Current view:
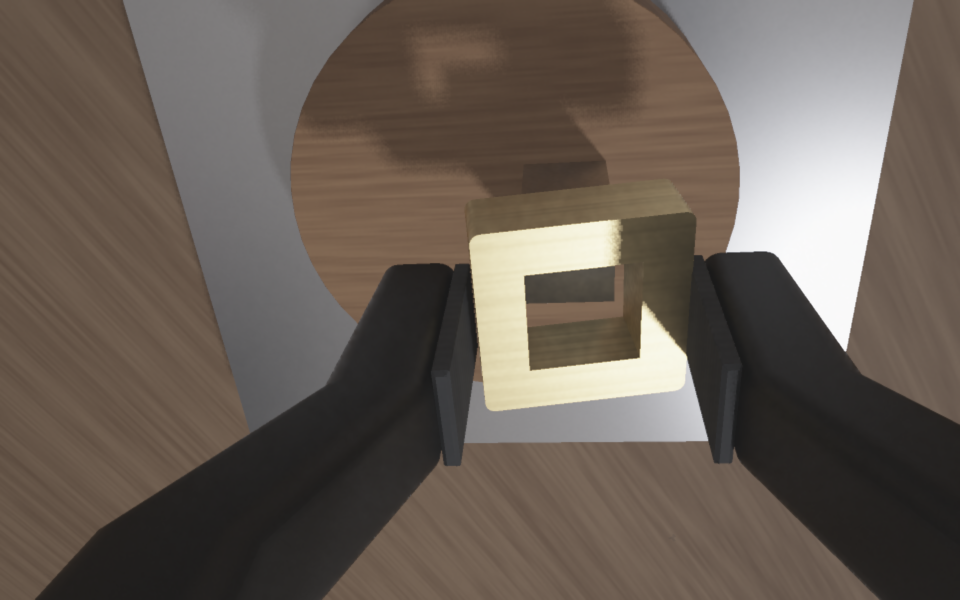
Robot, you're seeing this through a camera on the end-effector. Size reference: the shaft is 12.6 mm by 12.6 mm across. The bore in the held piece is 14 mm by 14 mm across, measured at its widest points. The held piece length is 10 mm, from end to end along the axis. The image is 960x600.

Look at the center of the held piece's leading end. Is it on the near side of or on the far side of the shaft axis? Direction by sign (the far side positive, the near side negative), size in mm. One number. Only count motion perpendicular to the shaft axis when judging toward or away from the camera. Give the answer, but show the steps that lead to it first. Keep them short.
Leading end at x=570, y=278, shaft at x=567, y=262
Gap along the axis ≈ 4.1 mm
Pushed straight on, it lands at x=570, y=263
Its miss has a component of 0.3 px to the far side
Scale that way ≈ 6.51 px/mm
Offset = 0.3 / 6.51 = 0.0 mm
So: 0.0
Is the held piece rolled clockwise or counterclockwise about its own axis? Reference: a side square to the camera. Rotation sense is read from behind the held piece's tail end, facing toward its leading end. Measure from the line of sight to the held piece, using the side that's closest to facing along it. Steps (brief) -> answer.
Across its leading end, its midline runs from x=472, y=289 to x=668, y=267
Square to the camera, that would run from x=477, y=309 to x=666, y=245
So it's rolled about 15° clockwise
So: Clockwise
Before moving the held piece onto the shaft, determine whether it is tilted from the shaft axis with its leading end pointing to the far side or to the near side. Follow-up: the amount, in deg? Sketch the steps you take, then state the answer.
Leading end at x=570, y=278
10 mm back along its center line: x=585, y=320
If it were straight, that would be at x=572, y=319
The difference has a component of 2.8 px to the far side
At about 7.03 px/mm, that's 2.8 / 7.03 = 0.4 mm
Its tail end leans asin(0.4 / 10) = 2° that way, so its leading end points to the near side
So: 2 deg to the near side
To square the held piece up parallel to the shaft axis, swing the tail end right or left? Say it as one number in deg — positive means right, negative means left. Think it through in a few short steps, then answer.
Leading end at x=570, y=278
10 mm back along its center line: x=585, y=320
If it were straight, that would be at x=572, y=319
The difference has a component of 12.6 px right
At about 8.4 px/mm, that's 12.6 / 8.4 = 1.5 mm
Its tail end leans asin(1.5 / 10) = 9° that way, so its leading end points left
So: -9
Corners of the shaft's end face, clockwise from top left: x=519, y=222, x=615, y=218, x=614, y=301, x=523, y=303
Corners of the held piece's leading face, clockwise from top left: x=463, y=199, x=673, y=176, x=664, y=346, x=480, y=367
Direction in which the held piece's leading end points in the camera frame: [-0.08, -0.54, 0.84]
